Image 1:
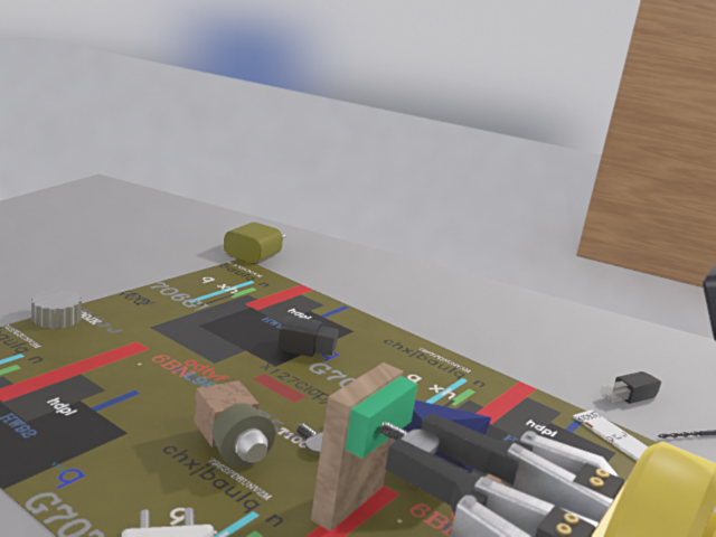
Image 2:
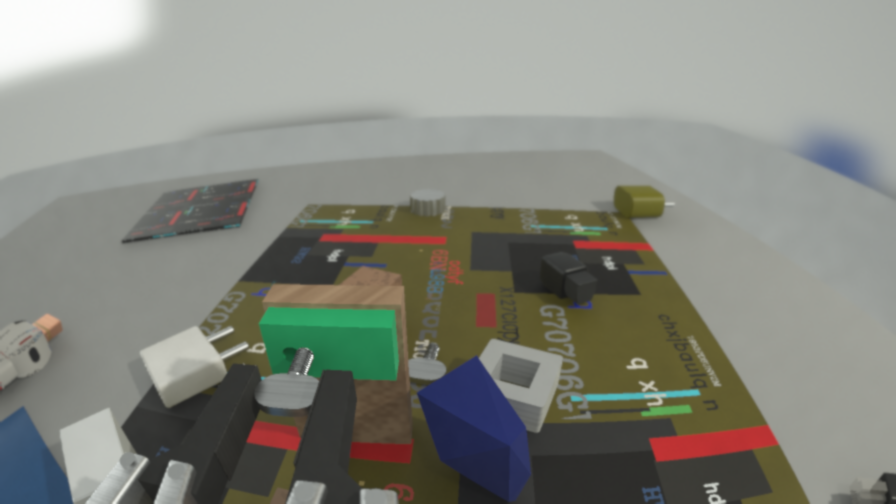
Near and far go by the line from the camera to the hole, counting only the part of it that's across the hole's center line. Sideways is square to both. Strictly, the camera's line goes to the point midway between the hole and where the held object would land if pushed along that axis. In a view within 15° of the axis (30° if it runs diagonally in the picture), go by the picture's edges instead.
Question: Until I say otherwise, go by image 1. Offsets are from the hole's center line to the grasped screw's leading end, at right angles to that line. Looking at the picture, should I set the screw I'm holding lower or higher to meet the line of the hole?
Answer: lower

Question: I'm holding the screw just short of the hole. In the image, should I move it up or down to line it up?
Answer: down

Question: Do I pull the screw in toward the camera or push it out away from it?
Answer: Pull it in toward the camera, 3.4 mm.
